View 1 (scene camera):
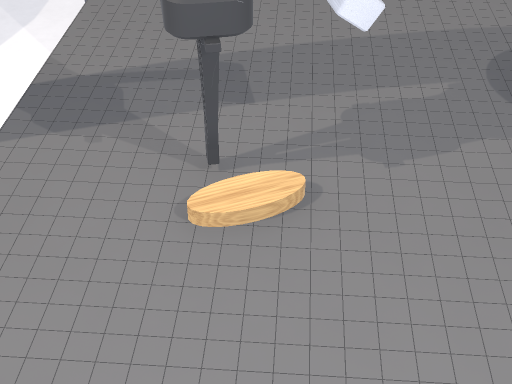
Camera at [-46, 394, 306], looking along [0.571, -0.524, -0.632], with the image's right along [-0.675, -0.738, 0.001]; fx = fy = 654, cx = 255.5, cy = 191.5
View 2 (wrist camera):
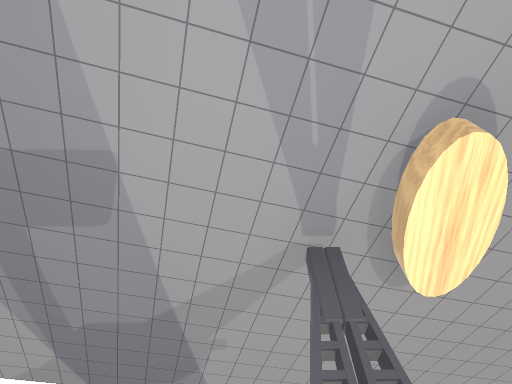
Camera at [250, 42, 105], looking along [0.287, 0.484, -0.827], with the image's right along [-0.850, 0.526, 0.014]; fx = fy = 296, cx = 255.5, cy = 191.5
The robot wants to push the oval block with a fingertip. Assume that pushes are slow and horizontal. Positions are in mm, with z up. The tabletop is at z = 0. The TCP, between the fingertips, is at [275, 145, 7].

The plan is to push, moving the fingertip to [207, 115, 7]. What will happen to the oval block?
It slides, and turns clockwise by about 20° (seen from above).
